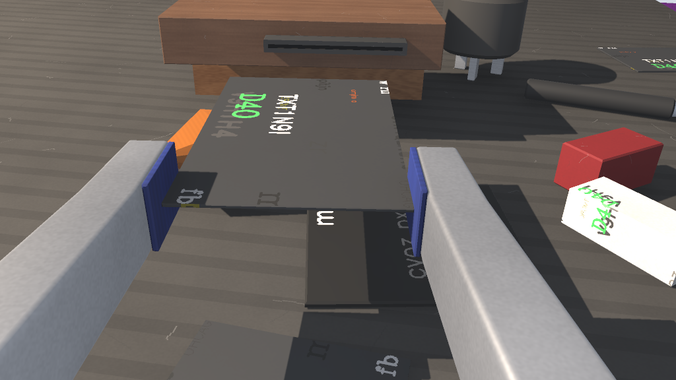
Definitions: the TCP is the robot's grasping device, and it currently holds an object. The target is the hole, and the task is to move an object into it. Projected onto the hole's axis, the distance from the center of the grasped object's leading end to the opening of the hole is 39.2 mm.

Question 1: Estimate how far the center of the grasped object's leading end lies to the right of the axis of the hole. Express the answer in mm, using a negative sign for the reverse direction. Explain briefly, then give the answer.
Tip at (308, 79), hole at (335, 47)
Gap along the axis ≈ 39.2 mm
Pushed straight in, it lands at (313, 48)
Its miss has a component of 22.1 px to the left
Scale that way ≈ 2.47 px/mm
Offset = 22.1 / 2.47 = 8.9 mm
So: -8.9

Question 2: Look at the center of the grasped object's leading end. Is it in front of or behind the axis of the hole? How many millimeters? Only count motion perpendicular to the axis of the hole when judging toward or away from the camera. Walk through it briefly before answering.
Tip at (308, 79), hole at (335, 47)
Gap along the axis ≈ 39.2 mm
Pushed straight in, it lands at (313, 48)
Its miss has a component of 3.4 px away from the viewer
Scale that way ≈ 2.45 px/mm
Offset = 3.4 / 2.45 = 1.4 mm
So: Behind, 1.4 mm

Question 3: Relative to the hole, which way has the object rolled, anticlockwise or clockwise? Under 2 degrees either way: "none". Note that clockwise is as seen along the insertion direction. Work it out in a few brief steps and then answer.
Across its tip, its midline runs from (234, 77) to (382, 81)
Matched to the hole, that would run from (234, 77) to (382, 81)
So it's rolled about 0°
So: none

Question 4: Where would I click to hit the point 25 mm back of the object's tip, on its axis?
(304, 105)

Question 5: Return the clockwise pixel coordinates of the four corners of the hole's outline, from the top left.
(269, 44), (401, 47), (400, 51), (269, 48)

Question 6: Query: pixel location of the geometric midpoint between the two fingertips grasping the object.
(293, 175)

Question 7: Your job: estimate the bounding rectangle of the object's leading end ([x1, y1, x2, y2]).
[234, 76, 382, 82]

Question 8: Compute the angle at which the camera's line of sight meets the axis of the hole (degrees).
15 degrees

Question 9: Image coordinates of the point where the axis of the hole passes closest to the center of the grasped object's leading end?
(334, 78)
